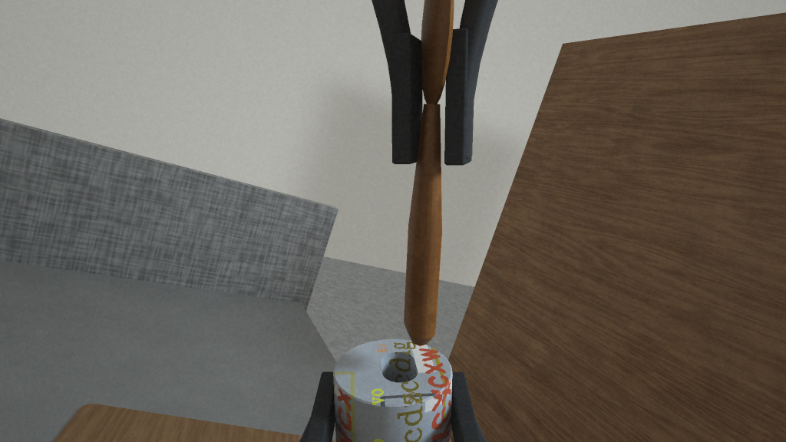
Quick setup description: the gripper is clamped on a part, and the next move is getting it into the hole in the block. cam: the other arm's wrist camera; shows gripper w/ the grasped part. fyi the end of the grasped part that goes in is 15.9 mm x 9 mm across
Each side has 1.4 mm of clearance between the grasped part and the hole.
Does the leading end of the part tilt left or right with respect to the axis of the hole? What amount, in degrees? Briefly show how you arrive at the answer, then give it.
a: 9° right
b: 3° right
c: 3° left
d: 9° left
Leading end at (418, 338)
50 mm back along its center line: (426, 190)
If it were straight, that would be at (419, 190)
The difference has a component of 7.2 px right
At about 3.26 px/mm, that's 7.2 / 3.26 = 2.2 mm
Its back end leans asin(2.2 / 50) = 3° that way, so its leading end points left
Answer: c
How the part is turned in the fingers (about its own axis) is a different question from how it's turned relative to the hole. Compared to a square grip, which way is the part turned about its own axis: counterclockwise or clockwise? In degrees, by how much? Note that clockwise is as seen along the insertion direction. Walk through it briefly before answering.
Across its leading end, its midline runs from (410, 338) to (426, 337)
Square in the fingers, that would run from (410, 336) to (426, 339)
So it's rolled about 28° counterclockwise
Answer: counterclockwise, 28°
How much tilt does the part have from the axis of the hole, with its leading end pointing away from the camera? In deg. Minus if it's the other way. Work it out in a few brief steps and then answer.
If it were straight, the part would be seen about 62° from end-on
It's seen about 62° from end-on
Its back end leans 62 - 62 = 0°
Answer: 0
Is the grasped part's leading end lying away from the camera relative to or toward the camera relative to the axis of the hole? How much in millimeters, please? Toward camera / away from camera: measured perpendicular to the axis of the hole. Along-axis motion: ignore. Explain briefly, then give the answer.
Leading end at (418, 338), hole at (398, 366)
Gap along the axis ≈ 10.8 mm
Pushed straight in, it lands at (418, 367)
Its miss has a component of 0.6 px toward the camera
Scale that way ≈ 1.63 px/mm
Offset = 0.6 / 1.63 = 0.4 mm
Answer: toward, 0.4 mm
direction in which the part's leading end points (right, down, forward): [-0.04, 0.97, 0.22]
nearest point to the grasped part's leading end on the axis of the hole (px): (398, 337)
